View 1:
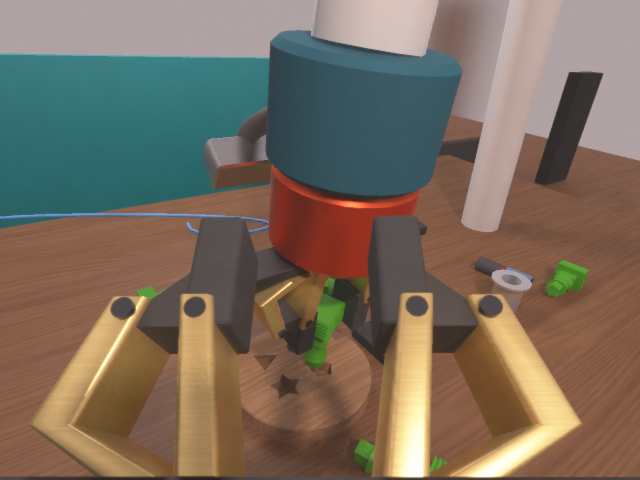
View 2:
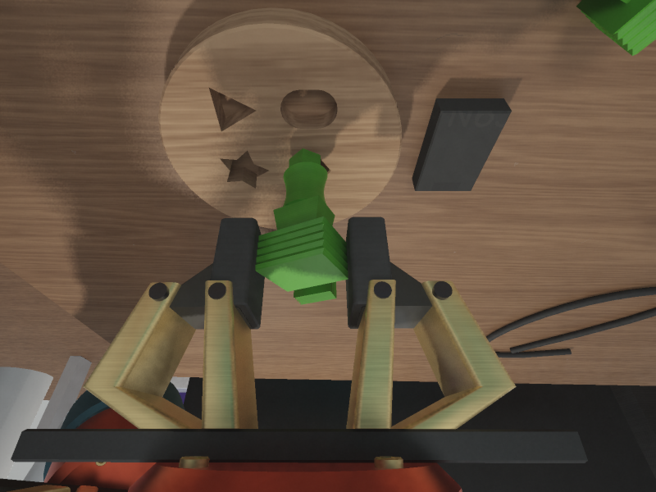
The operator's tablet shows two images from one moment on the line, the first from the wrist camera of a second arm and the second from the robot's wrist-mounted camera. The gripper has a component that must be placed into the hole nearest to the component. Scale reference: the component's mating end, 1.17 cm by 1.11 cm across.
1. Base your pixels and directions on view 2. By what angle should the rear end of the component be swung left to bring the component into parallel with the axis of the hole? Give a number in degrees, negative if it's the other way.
+1
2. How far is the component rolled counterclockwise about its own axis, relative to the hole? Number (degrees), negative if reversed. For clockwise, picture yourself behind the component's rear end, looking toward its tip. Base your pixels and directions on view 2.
+26
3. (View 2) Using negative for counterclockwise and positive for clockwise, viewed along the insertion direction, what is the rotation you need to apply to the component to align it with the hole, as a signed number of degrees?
+26°
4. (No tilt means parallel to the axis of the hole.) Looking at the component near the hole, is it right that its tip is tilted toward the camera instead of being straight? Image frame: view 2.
Yes
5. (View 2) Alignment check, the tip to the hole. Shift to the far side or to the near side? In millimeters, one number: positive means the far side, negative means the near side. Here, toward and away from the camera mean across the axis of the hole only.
+5.7
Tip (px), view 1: (314, 362)
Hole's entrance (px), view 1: (321, 368)
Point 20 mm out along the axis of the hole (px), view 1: (323, 343)
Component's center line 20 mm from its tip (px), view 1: (317, 340)
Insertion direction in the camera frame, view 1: [-0.05, 0.88, 0.48]
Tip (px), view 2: (305, 160)
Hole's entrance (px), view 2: (311, 170)
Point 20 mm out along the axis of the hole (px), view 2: (309, 208)
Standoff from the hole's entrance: 1.0 mm
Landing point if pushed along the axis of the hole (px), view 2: (305, 158)
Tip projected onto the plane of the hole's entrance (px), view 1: (314, 363)
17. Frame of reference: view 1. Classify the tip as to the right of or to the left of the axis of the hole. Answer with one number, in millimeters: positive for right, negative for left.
-5.0
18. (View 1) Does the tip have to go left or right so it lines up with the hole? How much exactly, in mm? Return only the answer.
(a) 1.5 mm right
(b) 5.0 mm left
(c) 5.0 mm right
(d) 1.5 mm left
c
